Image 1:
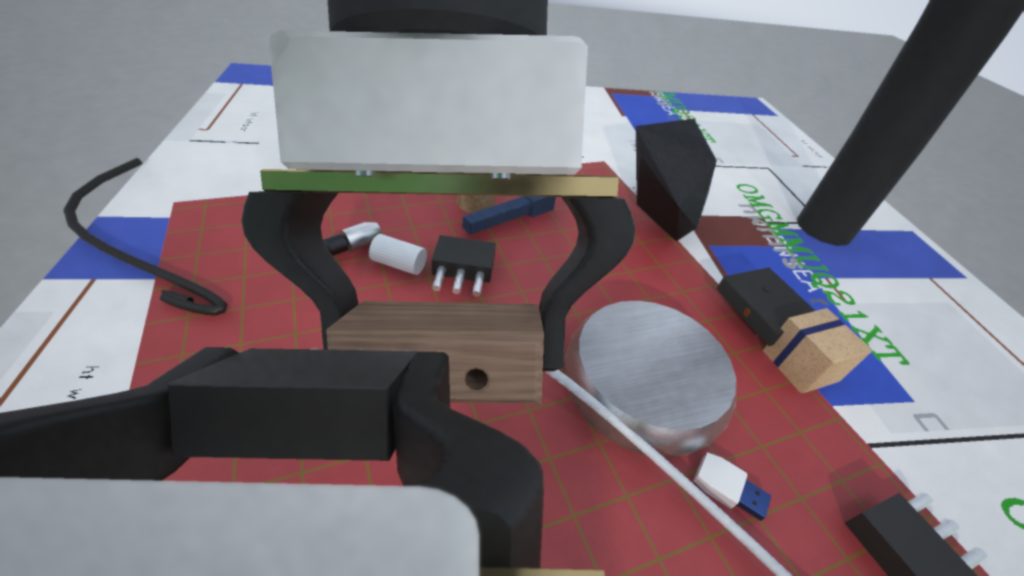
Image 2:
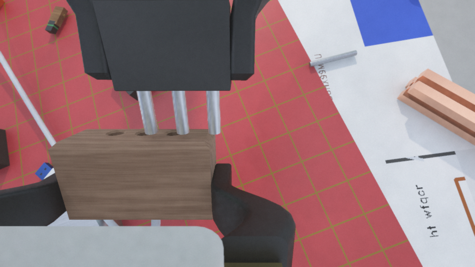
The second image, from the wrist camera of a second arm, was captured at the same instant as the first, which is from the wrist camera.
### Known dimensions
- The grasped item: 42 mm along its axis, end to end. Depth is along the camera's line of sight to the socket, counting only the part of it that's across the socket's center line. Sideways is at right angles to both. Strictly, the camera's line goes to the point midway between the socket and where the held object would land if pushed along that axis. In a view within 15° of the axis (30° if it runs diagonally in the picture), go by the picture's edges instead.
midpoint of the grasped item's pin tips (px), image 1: (361,357)
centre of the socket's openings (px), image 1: (431,379)
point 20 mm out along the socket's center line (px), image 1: (416,416)
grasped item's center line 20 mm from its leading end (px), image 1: (331,381)
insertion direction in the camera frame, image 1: [0.00, -0.22, 0.98]
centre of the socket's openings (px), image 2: (145,132)
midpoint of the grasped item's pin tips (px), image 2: (183,132)
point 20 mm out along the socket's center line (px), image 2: (137,83)
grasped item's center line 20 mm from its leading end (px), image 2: (176,78)
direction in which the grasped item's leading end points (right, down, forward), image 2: [0.00, 0.91, 0.42]
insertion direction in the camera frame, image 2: [0.00, 0.95, 0.31]
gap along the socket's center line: 0.0025 m
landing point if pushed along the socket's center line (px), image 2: (183,138)
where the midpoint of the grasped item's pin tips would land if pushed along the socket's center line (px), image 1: (364,354)
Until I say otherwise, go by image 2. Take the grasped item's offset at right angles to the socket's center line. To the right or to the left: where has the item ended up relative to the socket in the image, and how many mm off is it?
To the right, 14.3 mm
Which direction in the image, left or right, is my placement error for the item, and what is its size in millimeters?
Right, 14.3 mm
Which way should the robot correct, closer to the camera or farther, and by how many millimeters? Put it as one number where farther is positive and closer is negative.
+12.7 mm
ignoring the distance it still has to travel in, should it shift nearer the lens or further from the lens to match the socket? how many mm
further from the lens, 12.7 mm
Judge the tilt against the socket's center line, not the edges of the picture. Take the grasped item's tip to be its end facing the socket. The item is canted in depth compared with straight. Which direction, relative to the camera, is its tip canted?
Away from the camera
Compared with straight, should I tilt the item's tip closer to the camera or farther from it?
Closer to the camera.
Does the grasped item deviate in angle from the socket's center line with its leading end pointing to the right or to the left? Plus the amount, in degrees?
2° right
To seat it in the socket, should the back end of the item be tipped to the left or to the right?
right
